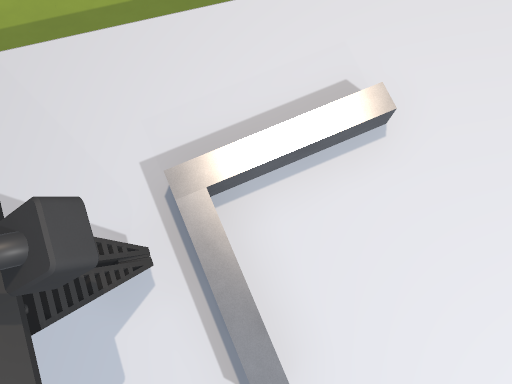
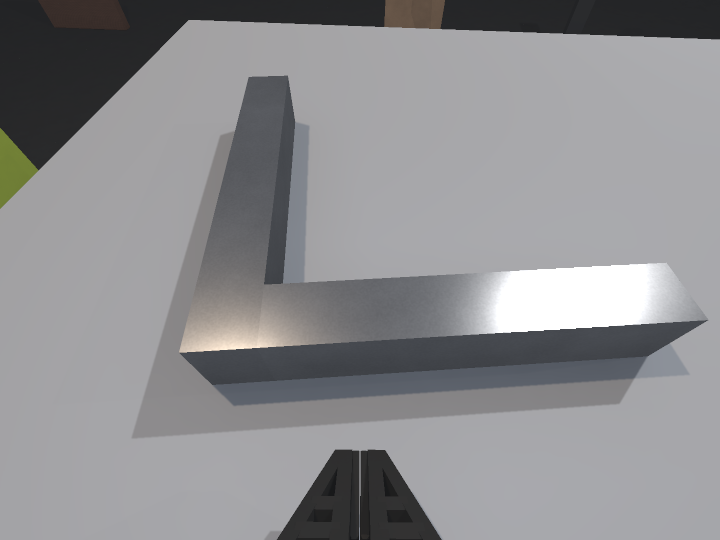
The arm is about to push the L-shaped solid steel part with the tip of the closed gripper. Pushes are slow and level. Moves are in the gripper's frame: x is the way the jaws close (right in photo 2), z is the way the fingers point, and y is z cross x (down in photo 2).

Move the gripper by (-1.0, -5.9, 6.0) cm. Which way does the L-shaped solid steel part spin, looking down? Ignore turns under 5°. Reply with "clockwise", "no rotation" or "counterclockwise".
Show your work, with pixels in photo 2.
The push goes from (359, 477) to (335, 232).
In photo 2, it goes mostly up.
The center of mass is at (339, 243). Projected to the push's height, it's at (338, 233).
The push's line passes through the center of mass.
Pushing up, through the center of mass, slides it with almost no turn.
Answer: no rotation

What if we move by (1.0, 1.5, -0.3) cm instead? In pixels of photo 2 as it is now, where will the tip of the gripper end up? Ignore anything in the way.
(398, 539)

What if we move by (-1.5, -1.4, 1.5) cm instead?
(308, 397)

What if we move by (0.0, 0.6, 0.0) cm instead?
(359, 498)

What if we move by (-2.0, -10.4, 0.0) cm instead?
(264, 24)

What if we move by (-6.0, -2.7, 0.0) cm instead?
(113, 375)
